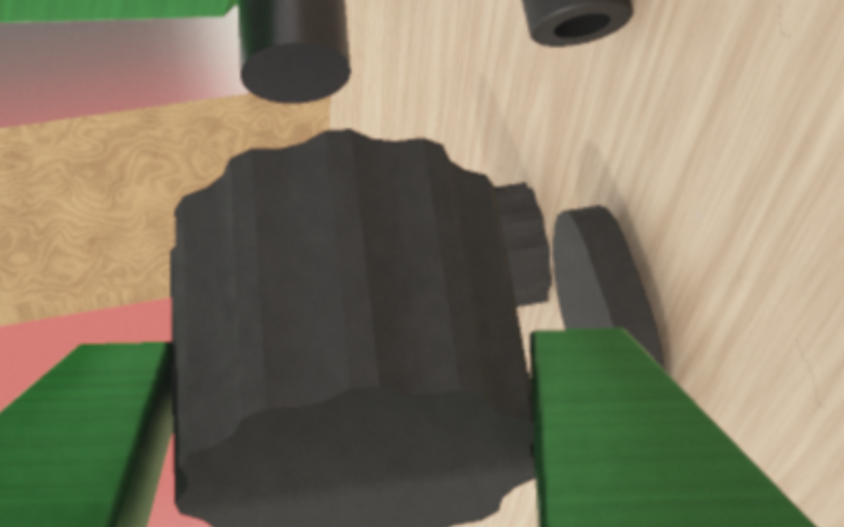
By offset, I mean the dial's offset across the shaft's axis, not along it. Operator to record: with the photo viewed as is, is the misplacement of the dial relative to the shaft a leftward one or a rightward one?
Rightward
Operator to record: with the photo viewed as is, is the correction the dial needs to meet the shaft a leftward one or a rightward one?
Leftward
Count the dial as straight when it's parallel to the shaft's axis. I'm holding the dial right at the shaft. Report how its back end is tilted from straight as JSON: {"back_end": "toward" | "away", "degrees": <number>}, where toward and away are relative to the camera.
{"back_end": "toward", "degrees": 7}
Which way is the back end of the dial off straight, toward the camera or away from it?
Toward the camera, by 7°.
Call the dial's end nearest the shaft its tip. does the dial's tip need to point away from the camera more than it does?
no
